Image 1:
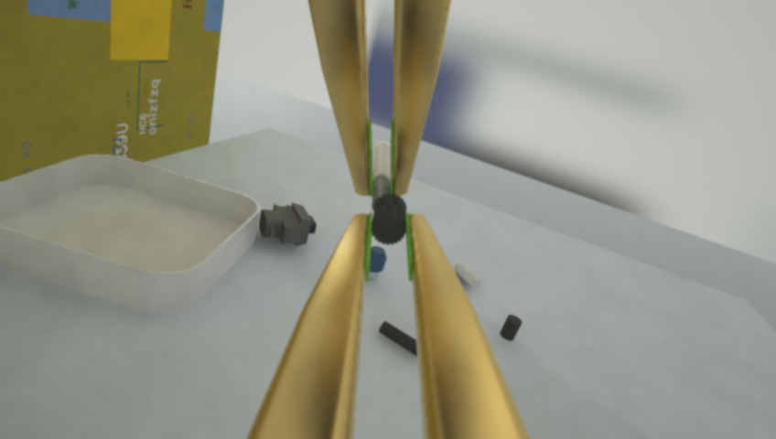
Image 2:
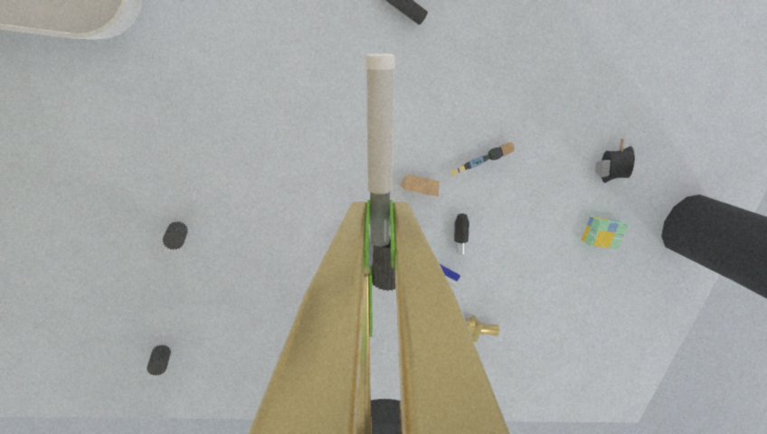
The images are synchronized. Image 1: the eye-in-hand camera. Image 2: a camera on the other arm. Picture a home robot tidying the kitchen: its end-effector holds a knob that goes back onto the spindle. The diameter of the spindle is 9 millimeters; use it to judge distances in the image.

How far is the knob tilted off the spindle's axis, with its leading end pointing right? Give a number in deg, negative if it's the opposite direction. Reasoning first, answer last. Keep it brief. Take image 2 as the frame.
Leading end at (389, 243)
20 mm back along its center line: (387, 279)
If it were straight, that would be at (389, 279)
The difference has a component of 2.0 px left
At about 2.07 px/mm, that's 2.0 / 2.07 = 1.0 mm
Its rear end leans asin(1.0 / 20) = 3° that way, so its leading end points right
Final answer: +3
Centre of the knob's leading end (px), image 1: (390, 207)
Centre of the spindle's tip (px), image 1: (381, 206)
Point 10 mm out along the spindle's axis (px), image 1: (380, 216)
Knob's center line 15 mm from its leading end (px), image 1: (389, 222)
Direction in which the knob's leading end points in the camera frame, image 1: [0.05, -0.49, 0.87]
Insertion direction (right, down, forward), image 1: [0.00, -0.48, 0.88]
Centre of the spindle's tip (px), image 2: (379, 241)
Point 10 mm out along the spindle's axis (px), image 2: (379, 260)
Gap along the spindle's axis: 0.8 mm
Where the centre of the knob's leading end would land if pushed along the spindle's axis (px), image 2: (389, 241)
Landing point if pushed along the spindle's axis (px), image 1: (390, 206)
